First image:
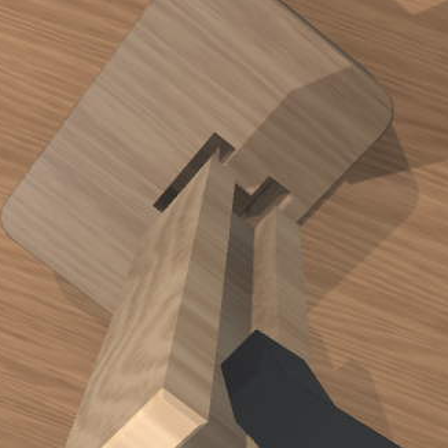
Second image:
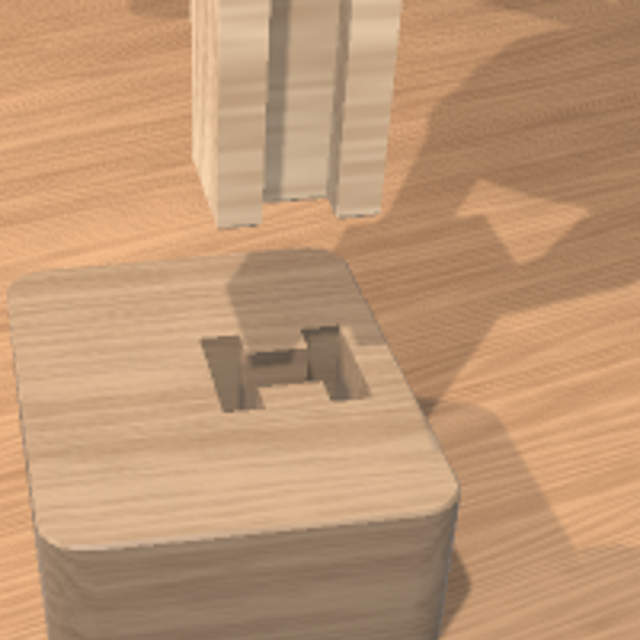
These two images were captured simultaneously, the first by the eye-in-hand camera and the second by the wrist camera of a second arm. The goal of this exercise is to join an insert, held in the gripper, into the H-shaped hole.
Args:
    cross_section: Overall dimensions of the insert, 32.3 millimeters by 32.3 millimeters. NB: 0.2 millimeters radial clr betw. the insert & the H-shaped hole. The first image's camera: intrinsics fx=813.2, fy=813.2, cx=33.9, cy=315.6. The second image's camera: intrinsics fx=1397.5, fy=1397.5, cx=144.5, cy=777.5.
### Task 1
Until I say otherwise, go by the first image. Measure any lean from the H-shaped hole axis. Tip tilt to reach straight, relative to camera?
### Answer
2° away from the camera.
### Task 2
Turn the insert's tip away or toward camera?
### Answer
away
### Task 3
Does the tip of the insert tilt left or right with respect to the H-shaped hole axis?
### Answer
Right
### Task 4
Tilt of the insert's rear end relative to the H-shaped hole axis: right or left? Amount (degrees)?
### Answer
Left, 2°
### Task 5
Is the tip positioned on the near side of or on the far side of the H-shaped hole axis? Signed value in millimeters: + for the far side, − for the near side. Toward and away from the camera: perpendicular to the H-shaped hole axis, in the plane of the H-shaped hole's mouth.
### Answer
-2.3
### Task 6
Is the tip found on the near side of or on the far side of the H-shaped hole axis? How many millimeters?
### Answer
Near side, 2.3 mm
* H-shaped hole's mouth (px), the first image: (220, 199)
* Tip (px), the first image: (218, 229)
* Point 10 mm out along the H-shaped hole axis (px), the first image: (219, 207)
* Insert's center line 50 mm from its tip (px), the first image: (207, 303)
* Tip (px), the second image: (282, 186)
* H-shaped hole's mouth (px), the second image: (283, 367)
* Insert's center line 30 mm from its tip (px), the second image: (289, 29)
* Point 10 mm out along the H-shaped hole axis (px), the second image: (285, 325)
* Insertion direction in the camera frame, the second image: [0.03, 0.70, 0.71]
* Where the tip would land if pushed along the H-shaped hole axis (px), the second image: (275, 363)
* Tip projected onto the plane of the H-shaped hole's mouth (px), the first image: (220, 192)
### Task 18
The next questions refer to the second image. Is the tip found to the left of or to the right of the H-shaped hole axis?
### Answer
Left
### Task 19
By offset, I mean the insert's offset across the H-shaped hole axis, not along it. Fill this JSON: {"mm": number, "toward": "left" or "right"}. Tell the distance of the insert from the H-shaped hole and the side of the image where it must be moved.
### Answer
{"mm": 1.8, "toward": "right"}
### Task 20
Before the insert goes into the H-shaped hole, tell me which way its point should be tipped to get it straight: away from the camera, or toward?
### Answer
Toward
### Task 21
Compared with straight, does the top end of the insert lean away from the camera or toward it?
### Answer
toward
